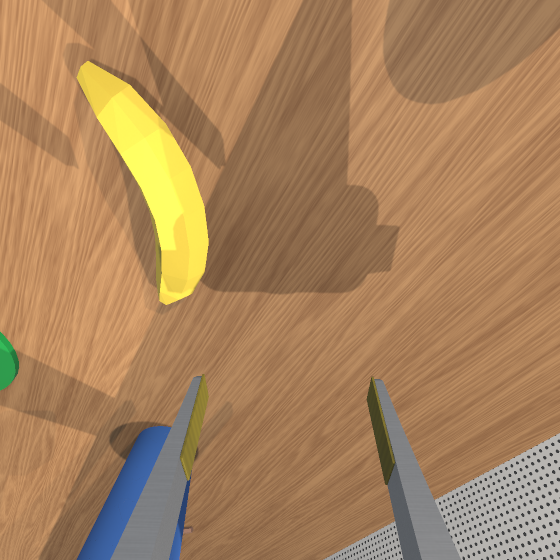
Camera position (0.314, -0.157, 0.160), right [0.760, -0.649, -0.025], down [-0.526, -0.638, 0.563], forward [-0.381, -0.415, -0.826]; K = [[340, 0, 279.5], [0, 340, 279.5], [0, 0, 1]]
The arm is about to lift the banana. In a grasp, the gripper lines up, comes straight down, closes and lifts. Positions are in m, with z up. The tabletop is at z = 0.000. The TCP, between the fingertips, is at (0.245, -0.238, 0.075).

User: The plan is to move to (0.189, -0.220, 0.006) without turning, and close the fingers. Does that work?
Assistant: No.
